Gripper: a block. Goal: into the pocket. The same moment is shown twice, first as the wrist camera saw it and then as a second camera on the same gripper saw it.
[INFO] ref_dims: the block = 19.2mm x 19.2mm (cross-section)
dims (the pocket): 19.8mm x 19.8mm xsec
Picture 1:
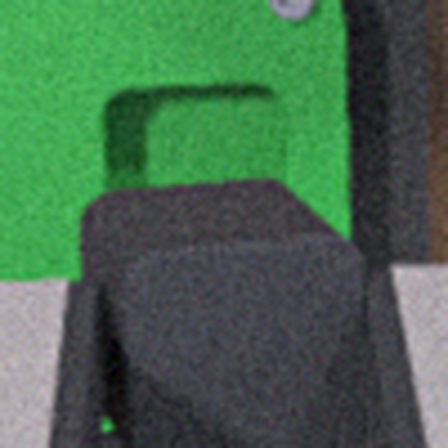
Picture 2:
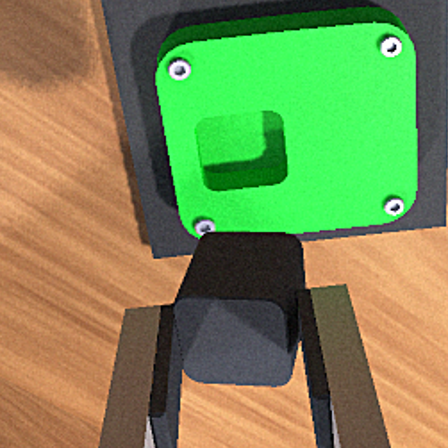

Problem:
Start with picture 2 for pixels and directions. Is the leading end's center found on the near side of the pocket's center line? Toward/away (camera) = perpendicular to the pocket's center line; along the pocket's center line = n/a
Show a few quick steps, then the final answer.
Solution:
Leading end at (253, 274), pocket at (242, 151)
Gap along the axis ≈ 46.8 mm
Pushed straight in, it lands at (241, 144)
Its miss has a component of 7.1 px to the near side
Scale that way ≈ 3.81 px/mm
Offset = 7.1 / 3.81 = 1.9 mm
Final answer: Yes
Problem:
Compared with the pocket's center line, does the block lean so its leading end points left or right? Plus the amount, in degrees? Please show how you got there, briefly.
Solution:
Leading end at (253, 274)
20 mm back along its center line: (232, 343)
If it were straight, that would be at (260, 348)
The difference has a component of 27.4 px left
At about 5.97 px/mm, that's 27.4 / 5.97 = 4.6 mm
Its tail end leans asin(4.6 / 20) = 13° that way, so its leading end points right
Final answer: 13° right
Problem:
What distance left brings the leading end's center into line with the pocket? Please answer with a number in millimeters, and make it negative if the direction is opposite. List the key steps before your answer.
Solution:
Leading end at (253, 274), pocket at (242, 151)
Gap along the axis ≈ 46.8 mm
Pushed straight in, it lands at (241, 144)
Its miss has a component of 0.0 px left
Scale that way ≈ 4.46 px/mm
Offset = 0.0 / 4.46 = 0.0 mm
Final answer: 0.0
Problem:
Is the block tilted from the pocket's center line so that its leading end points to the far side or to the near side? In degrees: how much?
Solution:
4° to the far side
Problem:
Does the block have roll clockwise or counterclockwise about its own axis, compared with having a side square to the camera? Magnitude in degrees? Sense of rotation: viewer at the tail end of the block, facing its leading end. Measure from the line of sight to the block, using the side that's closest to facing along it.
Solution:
19° counterclockwise
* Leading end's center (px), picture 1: (191, 290)
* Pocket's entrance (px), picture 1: (195, 176)
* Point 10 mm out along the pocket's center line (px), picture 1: (194, 192)
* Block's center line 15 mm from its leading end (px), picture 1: (233, 343)
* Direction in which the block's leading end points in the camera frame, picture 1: [-0.23, -0.28, 0.93]
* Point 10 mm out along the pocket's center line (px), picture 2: (244, 175)
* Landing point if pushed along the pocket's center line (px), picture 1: (195, 193)
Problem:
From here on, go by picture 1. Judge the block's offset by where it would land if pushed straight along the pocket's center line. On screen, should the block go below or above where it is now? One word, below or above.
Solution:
above
